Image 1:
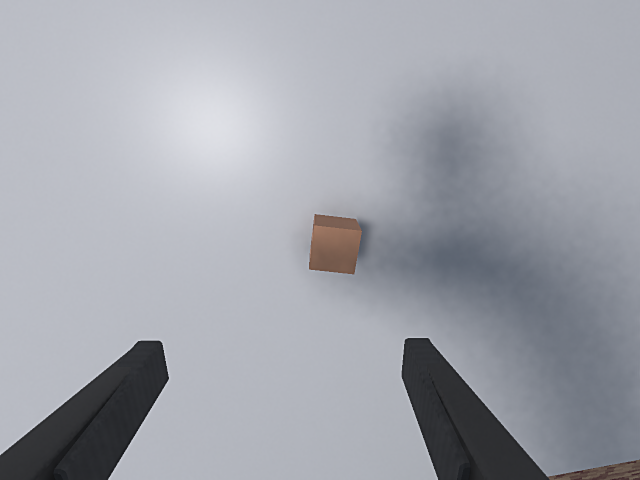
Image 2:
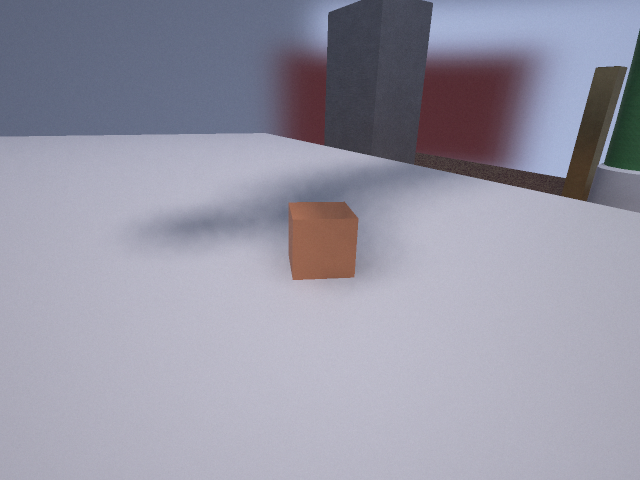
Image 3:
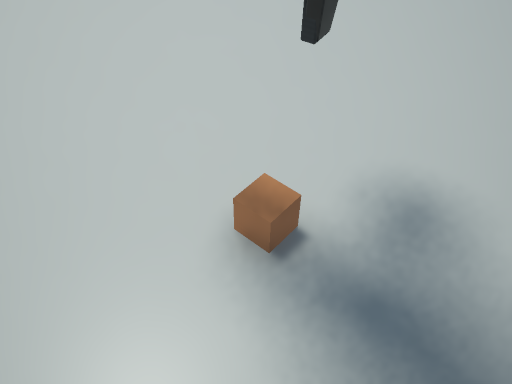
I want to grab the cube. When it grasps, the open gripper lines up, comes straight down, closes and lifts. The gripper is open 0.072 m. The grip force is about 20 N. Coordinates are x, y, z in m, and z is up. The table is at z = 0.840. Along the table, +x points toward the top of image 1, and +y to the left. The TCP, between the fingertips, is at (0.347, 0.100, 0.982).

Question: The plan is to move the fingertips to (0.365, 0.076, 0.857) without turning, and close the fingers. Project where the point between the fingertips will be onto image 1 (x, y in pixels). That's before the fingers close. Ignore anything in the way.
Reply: (336, 210)

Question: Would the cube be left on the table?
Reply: Yes.

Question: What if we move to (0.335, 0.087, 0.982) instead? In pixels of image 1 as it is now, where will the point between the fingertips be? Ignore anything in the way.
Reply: (325, 392)
